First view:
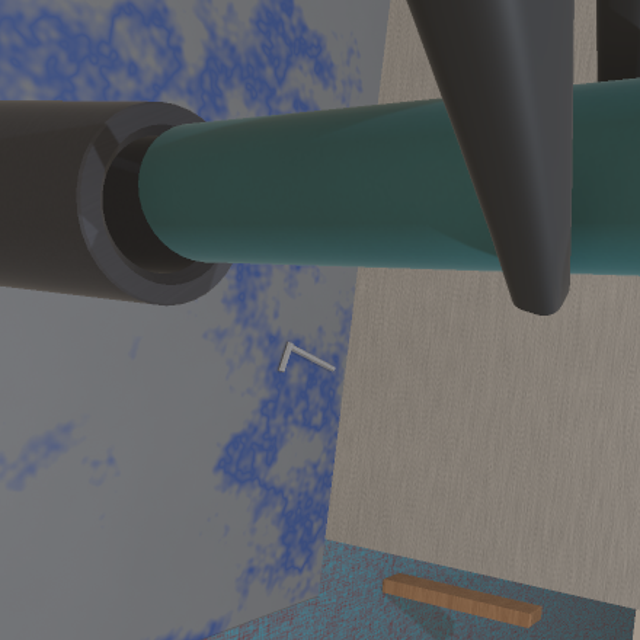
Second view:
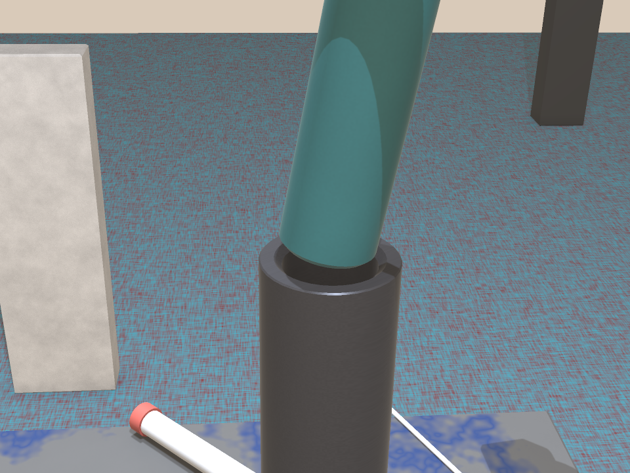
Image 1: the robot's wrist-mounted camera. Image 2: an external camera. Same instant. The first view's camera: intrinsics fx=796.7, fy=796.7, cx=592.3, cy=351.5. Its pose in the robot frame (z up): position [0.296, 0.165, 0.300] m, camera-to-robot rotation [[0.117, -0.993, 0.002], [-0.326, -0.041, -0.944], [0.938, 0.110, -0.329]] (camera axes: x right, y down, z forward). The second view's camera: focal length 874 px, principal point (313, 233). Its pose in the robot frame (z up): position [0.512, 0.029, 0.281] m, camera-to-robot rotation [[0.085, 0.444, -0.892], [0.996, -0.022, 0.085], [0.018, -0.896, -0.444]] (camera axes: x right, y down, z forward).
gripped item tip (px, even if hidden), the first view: (199, 194)
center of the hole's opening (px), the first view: (172, 206)
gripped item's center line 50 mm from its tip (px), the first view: (405, 187)
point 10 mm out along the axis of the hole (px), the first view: (214, 209)
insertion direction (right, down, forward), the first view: [-0.94, -0.11, 0.33]
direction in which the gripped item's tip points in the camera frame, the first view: [-0.87, -0.07, 0.48]
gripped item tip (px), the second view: (326, 246)
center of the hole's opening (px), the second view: (330, 257)
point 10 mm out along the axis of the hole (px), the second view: (331, 222)
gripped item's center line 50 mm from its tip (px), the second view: (369, 54)
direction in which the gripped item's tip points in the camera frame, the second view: [-0.19, 0.87, 0.45]
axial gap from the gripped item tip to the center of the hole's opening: 4.7 mm
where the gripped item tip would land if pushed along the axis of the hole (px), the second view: (326, 262)
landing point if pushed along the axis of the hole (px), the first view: (180, 193)
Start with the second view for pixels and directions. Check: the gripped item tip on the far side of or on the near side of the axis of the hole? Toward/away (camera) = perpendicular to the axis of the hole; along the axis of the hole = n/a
near side
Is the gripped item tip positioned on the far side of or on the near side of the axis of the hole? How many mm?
near side, 2.9 mm
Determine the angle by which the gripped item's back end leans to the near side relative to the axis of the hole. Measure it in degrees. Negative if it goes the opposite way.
0
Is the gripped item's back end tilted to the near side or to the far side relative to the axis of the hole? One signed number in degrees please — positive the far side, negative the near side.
0
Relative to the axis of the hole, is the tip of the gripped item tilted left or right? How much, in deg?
left, 10°
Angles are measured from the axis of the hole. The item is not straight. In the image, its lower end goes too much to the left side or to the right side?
left
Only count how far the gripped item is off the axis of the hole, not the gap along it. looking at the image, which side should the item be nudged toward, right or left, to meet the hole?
right
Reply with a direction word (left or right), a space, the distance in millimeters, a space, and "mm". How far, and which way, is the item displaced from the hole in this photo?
left 1.0 mm
